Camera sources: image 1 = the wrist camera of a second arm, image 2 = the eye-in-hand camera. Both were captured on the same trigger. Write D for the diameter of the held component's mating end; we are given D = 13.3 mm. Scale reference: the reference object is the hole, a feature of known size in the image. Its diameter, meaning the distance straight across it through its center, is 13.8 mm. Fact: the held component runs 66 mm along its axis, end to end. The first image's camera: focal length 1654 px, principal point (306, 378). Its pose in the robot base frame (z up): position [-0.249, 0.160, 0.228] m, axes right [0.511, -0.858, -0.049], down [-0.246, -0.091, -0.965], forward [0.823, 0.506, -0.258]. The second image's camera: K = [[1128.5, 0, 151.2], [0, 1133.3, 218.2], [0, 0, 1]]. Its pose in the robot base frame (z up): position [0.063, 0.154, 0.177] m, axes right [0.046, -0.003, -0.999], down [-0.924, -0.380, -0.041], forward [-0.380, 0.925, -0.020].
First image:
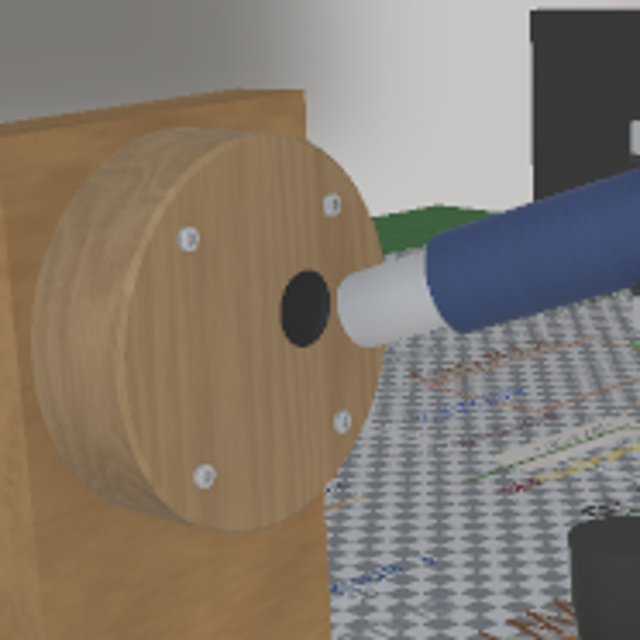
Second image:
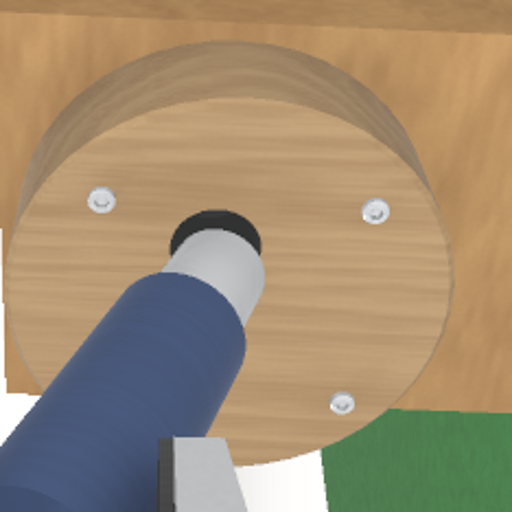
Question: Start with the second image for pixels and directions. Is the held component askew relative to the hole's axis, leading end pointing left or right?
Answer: Right

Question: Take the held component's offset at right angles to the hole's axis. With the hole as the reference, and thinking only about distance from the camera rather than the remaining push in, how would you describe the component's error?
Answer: Closer to the camera than the target

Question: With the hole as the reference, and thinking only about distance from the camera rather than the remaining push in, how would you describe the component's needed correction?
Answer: Further from the camera

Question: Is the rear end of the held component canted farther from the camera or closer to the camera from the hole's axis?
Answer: Closer

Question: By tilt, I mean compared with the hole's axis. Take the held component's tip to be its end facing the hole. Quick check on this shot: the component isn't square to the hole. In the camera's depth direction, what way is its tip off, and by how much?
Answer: Away from the camera, 10.6°

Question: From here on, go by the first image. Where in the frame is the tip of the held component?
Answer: (358, 311)

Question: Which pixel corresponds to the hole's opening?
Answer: (305, 308)

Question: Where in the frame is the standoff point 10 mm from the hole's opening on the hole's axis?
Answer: (349, 314)

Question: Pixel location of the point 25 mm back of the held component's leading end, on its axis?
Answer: (480, 275)

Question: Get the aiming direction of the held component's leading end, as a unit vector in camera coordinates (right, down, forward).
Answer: [-0.78, 0.22, 0.58]

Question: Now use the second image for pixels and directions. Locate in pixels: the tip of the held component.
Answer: (220, 271)

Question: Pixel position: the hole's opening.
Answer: (215, 248)

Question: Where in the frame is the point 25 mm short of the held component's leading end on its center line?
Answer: (165, 355)

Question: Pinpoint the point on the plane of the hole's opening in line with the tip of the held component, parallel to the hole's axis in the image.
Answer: (217, 233)

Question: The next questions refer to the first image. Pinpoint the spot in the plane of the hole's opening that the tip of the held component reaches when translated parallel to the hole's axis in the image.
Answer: (315, 305)
